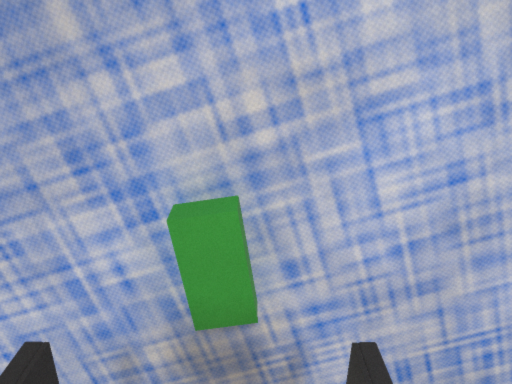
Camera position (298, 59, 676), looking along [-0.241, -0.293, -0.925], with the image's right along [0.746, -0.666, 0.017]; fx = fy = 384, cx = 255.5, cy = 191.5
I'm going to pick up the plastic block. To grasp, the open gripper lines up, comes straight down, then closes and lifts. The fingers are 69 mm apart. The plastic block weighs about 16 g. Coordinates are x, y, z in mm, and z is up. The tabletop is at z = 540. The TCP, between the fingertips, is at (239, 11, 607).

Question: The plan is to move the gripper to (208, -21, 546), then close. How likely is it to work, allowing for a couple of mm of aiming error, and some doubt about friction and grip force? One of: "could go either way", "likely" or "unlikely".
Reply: unlikely

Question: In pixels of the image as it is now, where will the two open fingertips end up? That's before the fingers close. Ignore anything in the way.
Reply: (138, 336) and (299, 336)

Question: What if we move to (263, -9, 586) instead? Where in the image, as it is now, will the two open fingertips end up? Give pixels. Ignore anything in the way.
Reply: (199, 311) and (437, 312)

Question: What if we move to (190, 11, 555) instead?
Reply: (41, 328) and (217, 329)

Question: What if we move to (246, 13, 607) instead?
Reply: (66, 354) and (362, 354)
